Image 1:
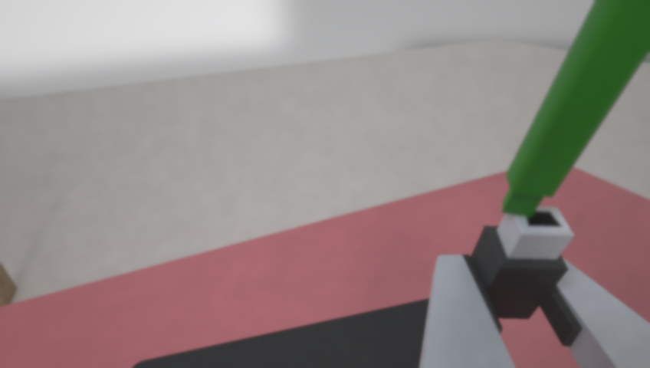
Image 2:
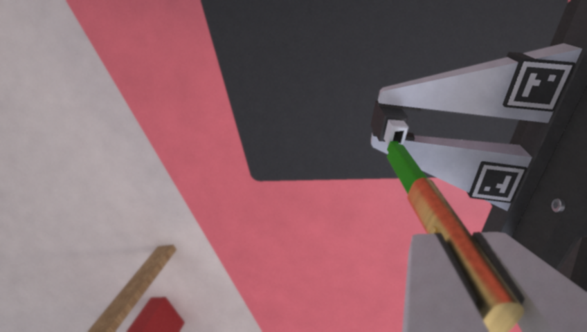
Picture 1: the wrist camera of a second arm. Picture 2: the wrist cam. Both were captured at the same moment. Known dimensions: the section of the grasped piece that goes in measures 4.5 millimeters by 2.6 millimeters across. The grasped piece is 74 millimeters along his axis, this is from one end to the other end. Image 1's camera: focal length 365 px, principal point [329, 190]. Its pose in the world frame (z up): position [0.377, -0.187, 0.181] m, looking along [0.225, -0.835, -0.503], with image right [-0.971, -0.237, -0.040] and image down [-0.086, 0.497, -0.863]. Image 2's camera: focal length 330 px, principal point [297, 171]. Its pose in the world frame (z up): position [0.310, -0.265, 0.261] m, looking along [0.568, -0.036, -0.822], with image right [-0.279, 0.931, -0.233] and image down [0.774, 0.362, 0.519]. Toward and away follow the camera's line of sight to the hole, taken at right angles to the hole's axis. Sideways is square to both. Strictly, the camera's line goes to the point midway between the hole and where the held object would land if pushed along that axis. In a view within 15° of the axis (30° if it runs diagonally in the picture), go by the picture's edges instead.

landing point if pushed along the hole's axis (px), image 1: [513, 210]
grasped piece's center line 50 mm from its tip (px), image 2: [444, 229]

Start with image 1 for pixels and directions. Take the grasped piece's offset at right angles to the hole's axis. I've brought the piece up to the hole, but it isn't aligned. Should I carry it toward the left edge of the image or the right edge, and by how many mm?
The right edge, 3.9 mm

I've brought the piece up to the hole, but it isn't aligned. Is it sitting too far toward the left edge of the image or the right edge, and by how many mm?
The left edge, 3.9 mm
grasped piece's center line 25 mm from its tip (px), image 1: [606, 51]
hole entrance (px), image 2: [398, 136]

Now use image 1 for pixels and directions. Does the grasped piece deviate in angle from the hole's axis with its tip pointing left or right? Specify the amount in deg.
left, 2°

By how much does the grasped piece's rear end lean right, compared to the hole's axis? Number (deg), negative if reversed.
2
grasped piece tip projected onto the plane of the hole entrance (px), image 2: [391, 145]
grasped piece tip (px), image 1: [514, 209]
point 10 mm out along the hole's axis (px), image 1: [571, 169]

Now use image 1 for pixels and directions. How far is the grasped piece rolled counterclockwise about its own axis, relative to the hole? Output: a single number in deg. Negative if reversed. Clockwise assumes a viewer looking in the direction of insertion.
-9

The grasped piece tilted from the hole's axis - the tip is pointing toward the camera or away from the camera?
toward

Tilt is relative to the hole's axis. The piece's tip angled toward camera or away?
toward
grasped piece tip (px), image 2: [391, 145]
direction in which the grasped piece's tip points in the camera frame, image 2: [0.01, -0.46, 0.89]
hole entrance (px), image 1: [541, 218]
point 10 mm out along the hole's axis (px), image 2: [406, 149]

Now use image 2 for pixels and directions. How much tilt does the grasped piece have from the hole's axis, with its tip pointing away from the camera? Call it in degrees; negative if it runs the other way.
3

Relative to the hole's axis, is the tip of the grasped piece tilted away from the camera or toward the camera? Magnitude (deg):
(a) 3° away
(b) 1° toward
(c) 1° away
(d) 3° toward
a
